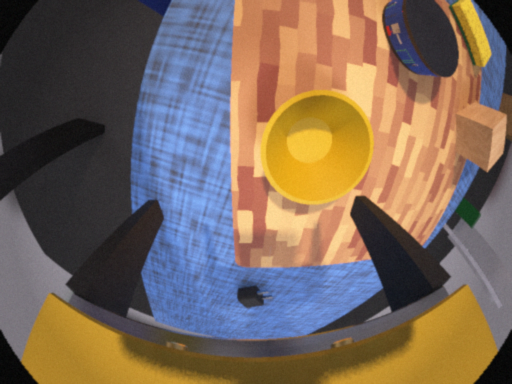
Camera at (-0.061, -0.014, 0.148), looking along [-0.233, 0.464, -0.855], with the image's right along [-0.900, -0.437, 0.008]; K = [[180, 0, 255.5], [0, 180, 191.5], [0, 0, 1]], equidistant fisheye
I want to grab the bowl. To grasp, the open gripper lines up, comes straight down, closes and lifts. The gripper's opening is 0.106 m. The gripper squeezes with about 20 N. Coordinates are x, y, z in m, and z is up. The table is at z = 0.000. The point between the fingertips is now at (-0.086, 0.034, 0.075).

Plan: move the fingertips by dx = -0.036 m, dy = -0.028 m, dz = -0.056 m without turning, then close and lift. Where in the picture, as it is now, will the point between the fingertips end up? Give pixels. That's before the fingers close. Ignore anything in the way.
(312, 154)

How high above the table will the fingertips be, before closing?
0.019 m

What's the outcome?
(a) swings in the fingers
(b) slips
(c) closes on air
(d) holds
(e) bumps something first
d

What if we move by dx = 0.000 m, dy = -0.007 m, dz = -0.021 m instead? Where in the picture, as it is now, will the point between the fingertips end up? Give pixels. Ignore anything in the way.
(262, 177)

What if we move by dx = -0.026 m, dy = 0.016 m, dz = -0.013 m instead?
(281, 228)

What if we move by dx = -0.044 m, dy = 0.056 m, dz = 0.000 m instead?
(275, 280)
